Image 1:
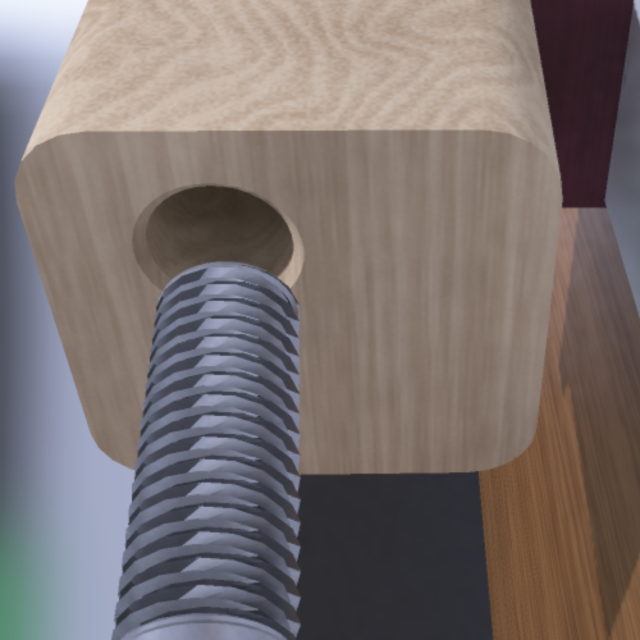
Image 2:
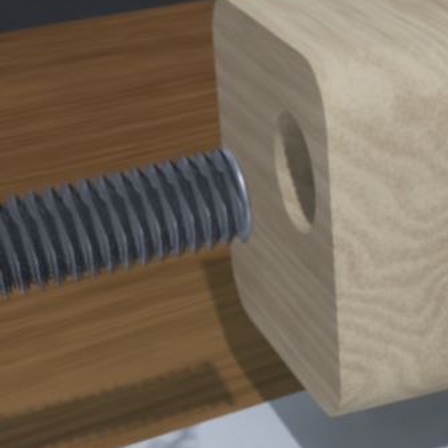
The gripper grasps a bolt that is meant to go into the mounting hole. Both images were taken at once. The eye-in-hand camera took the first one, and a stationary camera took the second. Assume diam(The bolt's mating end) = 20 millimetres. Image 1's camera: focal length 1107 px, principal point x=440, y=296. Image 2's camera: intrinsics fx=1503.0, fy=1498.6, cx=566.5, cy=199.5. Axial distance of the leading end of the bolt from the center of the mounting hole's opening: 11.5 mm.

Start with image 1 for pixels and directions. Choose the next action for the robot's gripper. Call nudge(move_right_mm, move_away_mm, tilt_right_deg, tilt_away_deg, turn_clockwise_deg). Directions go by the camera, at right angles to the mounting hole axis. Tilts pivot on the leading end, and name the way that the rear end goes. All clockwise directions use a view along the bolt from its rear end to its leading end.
nudge(-2.8, -0.3, -4, 1, 0)
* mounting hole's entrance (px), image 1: x=218, y=251
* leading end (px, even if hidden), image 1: x=228, y=310
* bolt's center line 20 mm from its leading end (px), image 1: x=221, y=421
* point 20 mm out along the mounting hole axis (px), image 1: x=200, y=350
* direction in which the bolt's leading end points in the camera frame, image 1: [-0.09, -0.69, 0.72]
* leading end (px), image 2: x=237, y=193
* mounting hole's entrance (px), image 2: x=294, y=172
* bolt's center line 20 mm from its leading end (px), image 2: x=135, y=216
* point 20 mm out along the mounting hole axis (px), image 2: x=195, y=189
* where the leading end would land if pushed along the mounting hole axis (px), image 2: x=293, y=183
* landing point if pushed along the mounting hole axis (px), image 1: x=237, y=255

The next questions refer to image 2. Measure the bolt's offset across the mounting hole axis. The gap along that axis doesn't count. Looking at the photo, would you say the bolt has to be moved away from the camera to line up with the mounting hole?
No

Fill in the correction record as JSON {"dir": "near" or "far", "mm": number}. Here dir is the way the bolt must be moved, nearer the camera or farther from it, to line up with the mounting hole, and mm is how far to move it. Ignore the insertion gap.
{"dir": "near", "mm": 1.8}

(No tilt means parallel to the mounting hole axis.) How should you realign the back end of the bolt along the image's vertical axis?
Tilt it up
